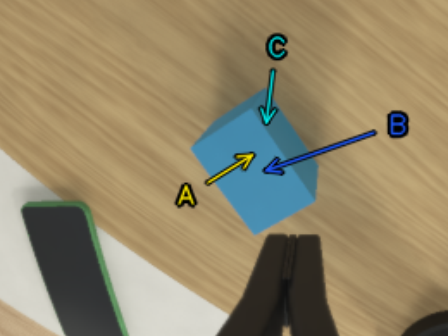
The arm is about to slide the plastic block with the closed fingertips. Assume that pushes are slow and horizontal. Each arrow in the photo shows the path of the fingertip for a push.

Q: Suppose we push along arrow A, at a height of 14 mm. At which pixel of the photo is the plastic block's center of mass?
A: (259, 157)

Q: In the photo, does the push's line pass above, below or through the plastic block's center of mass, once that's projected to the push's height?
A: Through it

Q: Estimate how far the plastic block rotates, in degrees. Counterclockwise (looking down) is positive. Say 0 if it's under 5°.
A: 0
